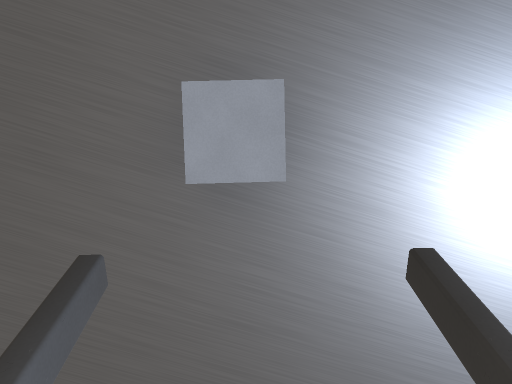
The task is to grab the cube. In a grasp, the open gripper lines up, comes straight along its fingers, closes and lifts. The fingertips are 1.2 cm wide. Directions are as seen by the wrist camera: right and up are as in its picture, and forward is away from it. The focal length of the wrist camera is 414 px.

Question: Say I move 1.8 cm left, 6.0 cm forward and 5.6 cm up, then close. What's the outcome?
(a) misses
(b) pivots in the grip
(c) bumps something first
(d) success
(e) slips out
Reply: d

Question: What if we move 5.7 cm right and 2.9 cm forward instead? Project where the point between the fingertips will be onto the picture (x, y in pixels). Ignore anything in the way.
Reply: (401, 252)

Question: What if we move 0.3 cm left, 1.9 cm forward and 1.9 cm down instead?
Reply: (249, 308)

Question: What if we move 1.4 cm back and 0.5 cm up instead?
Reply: (257, 257)

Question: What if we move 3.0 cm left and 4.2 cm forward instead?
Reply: (188, 248)

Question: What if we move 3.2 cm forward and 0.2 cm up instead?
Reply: (257, 245)

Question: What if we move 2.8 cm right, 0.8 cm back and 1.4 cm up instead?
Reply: (349, 225)

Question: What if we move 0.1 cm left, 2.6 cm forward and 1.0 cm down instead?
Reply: (254, 278)
